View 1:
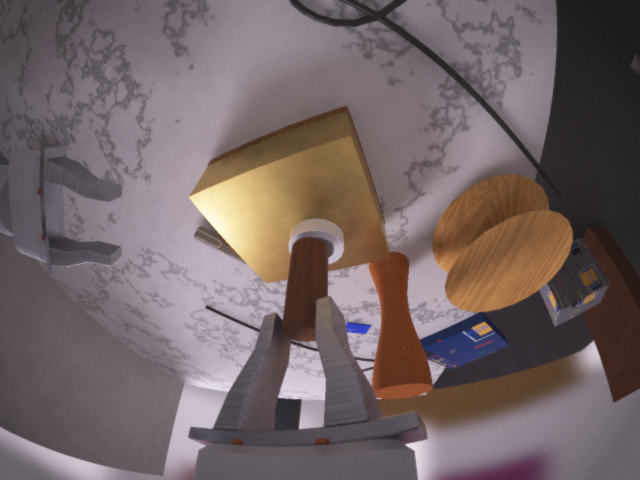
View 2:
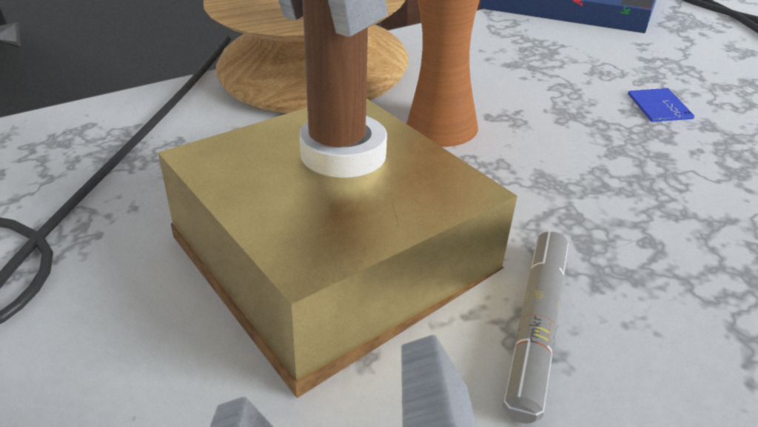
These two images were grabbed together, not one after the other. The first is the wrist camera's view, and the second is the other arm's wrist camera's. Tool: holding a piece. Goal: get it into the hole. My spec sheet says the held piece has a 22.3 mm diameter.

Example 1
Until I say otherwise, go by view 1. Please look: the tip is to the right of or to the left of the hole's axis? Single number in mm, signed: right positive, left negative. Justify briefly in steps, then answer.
Tip at (310, 247), hole at (316, 249)
Gap along the axis ≈ 1.2 mm
Pushed straight in, it lands at (310, 246)
Its miss has a component of 6.1 px left
Scale that way ≈ 1.62 px/mm
Offset = 6.1 / 1.62 = 3.8 mm
So: -3.8

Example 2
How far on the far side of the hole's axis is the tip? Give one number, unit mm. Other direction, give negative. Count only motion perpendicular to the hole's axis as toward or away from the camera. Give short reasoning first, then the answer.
View 1: tip at (310, 247), hole at (316, 249)
View 2: tip at (337, 134), hole at (343, 132)
Let g be the gap along the axis, d the offset away from view 1's camera, and s the offset to the right in view 1
s ≈ -3.8 mm
In view 1 it looks -1.1 mm out along the axis: 0.76 g + 0.64 d + 0.01 s = -1.1
In view 2 it looks -2.4 mm across the axis (right is positive): 0.99 d - 0.17 s = -2.4
Solving: g = 1.2 mm, d = -3.1 mm
So: -3.1
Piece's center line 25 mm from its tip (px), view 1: (307, 281)
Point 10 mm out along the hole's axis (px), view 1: (315, 262)
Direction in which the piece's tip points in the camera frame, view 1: [0.03, -0.73, 0.68]
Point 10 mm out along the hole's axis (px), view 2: (343, 109)
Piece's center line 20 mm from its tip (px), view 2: (336, 87)
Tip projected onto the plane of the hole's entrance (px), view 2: (337, 137)

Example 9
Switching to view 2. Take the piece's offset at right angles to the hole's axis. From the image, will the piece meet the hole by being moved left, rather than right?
No

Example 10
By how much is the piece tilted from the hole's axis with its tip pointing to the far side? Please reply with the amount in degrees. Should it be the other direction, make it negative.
0
